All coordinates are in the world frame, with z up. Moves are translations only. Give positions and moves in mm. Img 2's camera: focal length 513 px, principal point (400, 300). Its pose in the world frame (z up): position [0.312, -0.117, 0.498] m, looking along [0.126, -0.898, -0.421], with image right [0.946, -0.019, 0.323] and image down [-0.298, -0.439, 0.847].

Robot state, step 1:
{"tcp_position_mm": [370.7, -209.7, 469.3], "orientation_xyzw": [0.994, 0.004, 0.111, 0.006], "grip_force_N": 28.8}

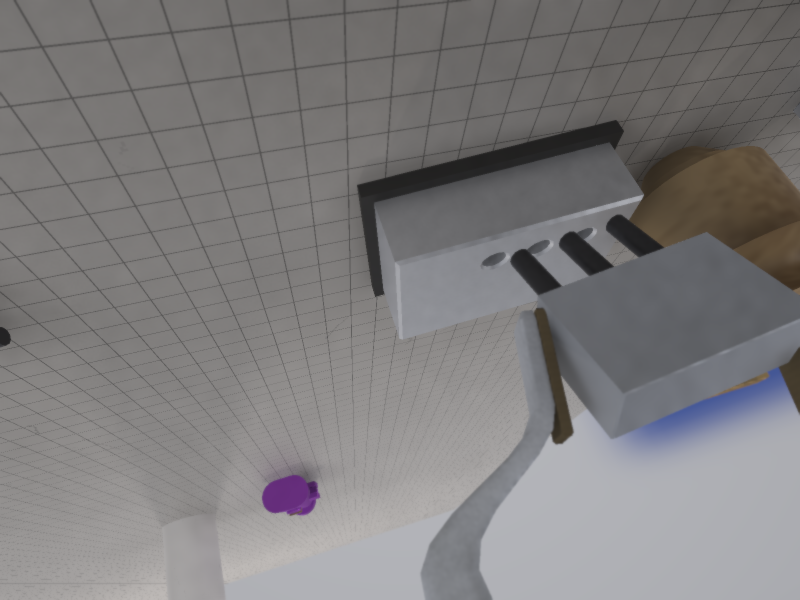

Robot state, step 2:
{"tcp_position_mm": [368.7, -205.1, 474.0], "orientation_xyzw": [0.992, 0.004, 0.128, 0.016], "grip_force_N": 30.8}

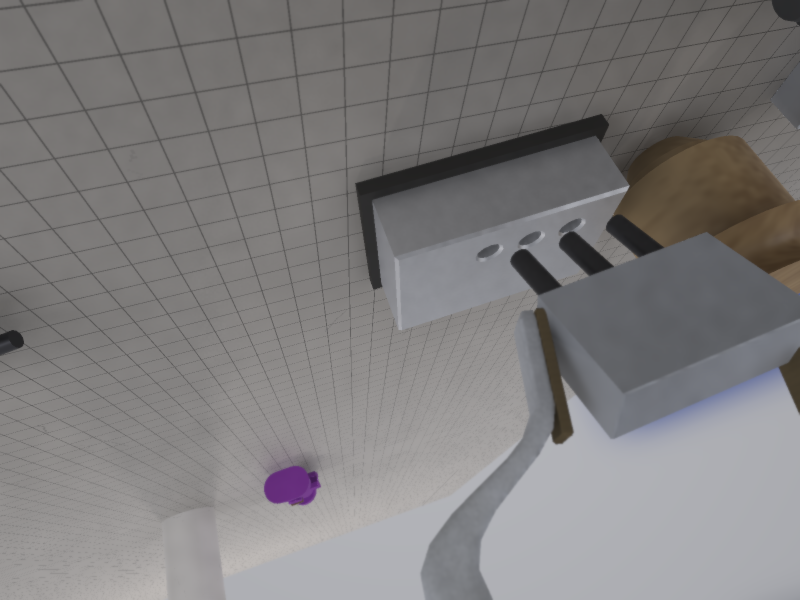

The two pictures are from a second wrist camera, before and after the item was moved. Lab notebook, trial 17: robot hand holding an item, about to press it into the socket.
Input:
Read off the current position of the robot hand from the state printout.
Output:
[368.7, -205.1, 474.0]
